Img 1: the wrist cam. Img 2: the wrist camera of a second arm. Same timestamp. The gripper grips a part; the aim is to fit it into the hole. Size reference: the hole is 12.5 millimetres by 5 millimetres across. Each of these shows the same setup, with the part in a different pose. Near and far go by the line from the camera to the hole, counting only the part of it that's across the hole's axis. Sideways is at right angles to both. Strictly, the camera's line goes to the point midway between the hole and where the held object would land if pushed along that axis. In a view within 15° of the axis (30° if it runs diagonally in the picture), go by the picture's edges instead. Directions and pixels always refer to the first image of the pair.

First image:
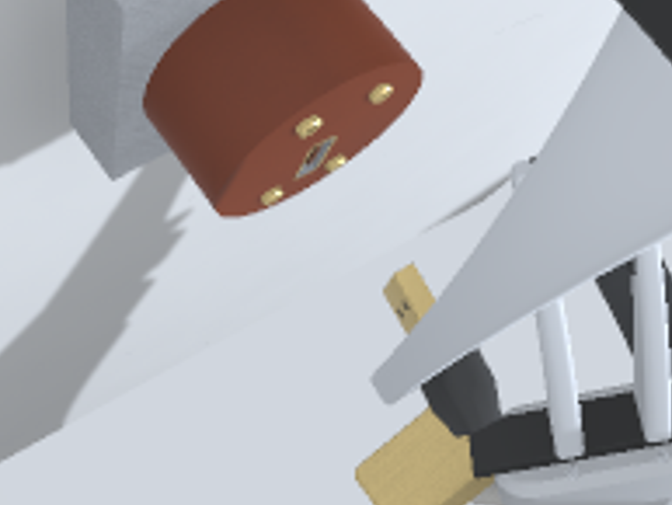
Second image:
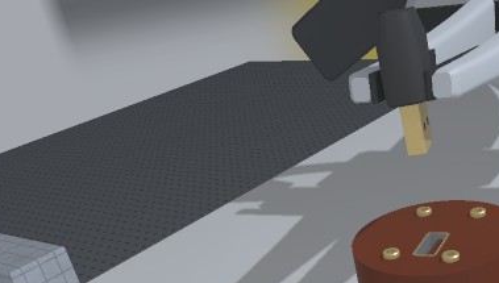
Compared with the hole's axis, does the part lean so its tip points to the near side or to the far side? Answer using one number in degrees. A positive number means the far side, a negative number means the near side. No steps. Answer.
+5
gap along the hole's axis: 26.4 mm

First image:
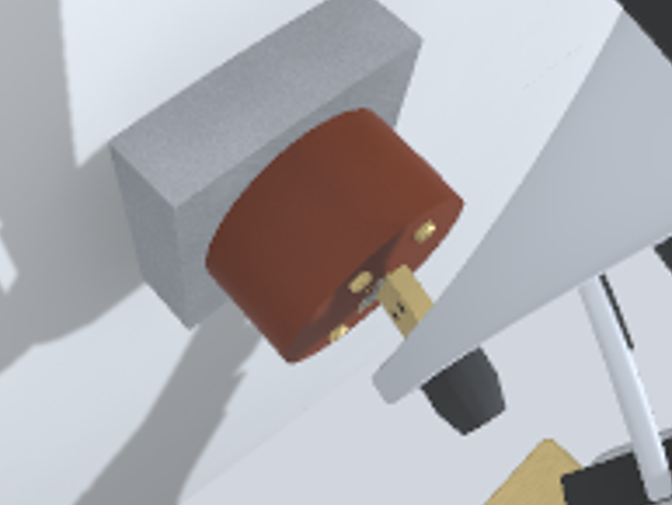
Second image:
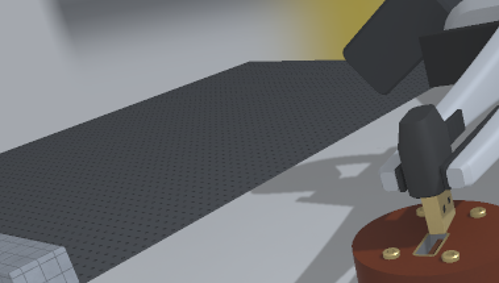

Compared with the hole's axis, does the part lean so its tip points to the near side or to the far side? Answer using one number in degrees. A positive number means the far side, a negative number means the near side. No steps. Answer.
0
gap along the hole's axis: 1.5 mm

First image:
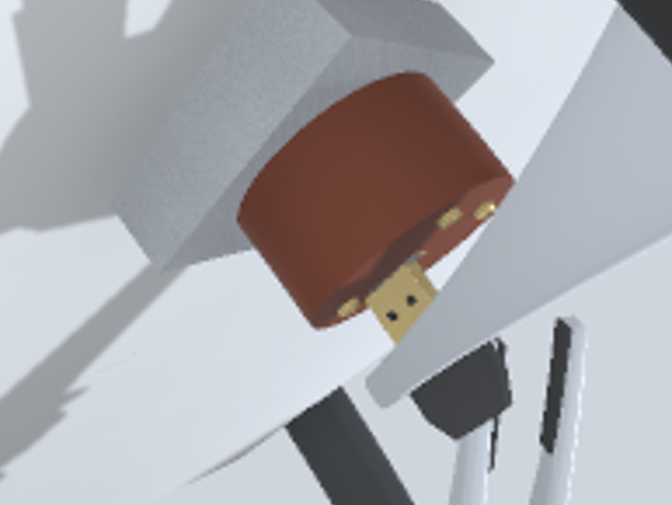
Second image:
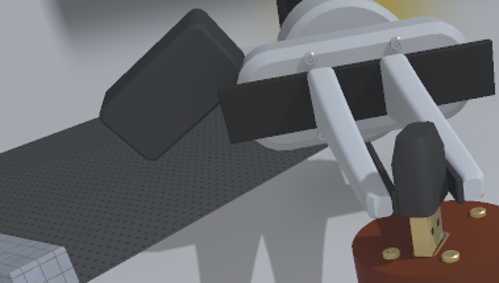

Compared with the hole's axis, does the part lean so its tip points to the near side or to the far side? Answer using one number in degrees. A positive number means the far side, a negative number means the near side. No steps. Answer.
0
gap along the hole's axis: 0.1 mm

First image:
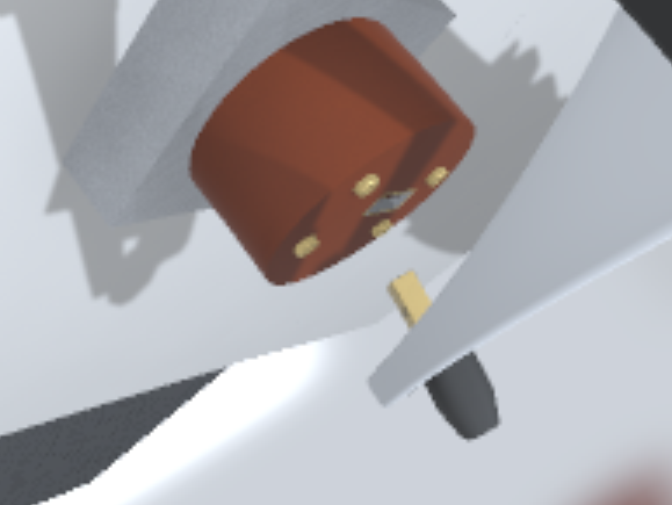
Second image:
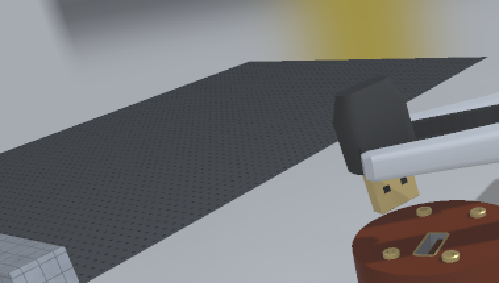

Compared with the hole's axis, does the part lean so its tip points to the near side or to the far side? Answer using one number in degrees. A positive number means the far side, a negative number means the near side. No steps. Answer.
-6
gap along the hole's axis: 11.3 mm

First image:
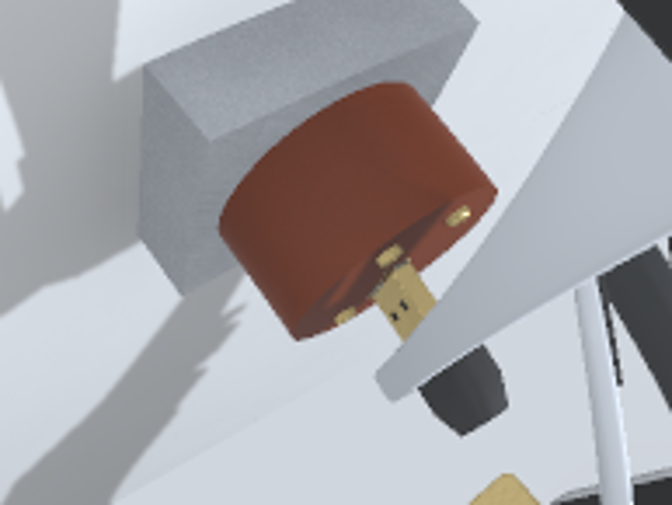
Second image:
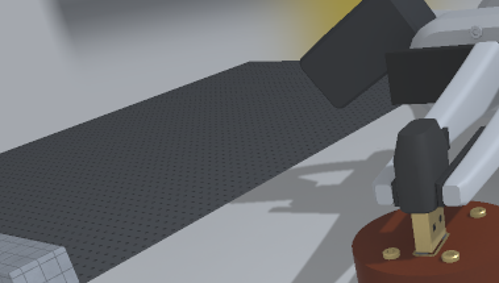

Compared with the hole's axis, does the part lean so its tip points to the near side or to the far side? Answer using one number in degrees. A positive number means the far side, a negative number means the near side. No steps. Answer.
0
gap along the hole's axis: 0.4 mm

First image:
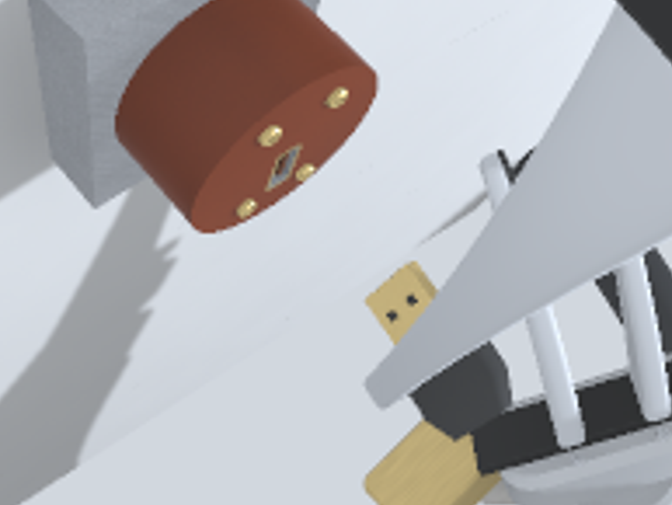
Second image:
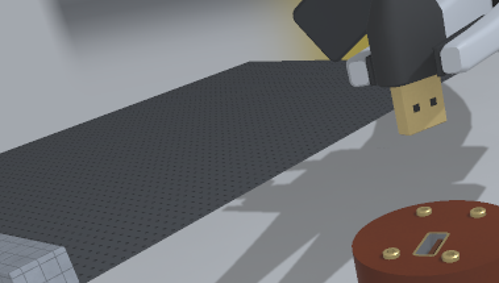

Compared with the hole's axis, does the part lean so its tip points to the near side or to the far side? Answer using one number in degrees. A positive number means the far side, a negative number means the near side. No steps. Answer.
+3
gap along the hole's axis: 29.9 mm
